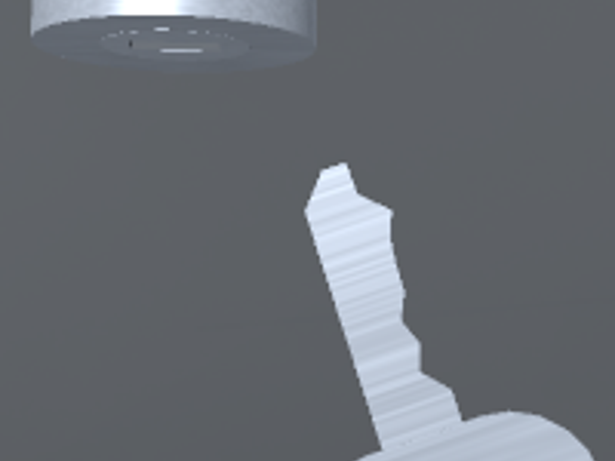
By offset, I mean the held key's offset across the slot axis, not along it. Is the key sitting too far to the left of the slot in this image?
No
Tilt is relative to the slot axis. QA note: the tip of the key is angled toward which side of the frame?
Left
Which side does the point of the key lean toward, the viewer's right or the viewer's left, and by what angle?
The viewer's left, 19°
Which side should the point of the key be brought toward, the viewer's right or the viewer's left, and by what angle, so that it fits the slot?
The viewer's right, 19°
